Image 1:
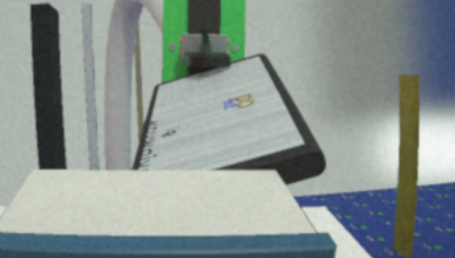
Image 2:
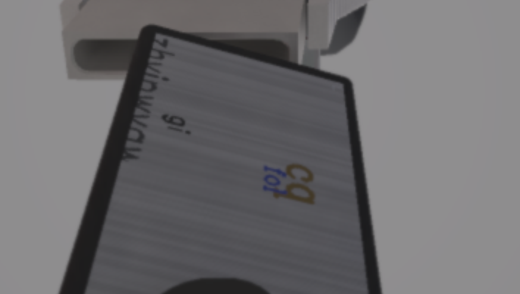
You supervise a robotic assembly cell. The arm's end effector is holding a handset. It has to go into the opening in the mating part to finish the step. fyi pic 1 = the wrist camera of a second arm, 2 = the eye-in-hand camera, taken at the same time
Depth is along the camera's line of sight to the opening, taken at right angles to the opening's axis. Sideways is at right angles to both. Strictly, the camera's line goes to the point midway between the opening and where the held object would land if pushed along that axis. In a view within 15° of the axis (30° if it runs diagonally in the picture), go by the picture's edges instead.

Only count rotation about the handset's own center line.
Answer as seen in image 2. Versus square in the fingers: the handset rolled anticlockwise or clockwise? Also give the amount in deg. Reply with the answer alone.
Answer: Clockwise, 19 deg
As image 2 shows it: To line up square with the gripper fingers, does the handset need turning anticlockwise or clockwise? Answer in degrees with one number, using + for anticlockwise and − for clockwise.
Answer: +19
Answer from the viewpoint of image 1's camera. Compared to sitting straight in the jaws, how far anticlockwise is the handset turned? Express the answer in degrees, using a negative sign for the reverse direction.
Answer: +19
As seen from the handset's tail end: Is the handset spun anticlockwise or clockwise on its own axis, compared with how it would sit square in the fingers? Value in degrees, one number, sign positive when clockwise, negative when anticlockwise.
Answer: +19
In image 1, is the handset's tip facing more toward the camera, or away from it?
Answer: Toward
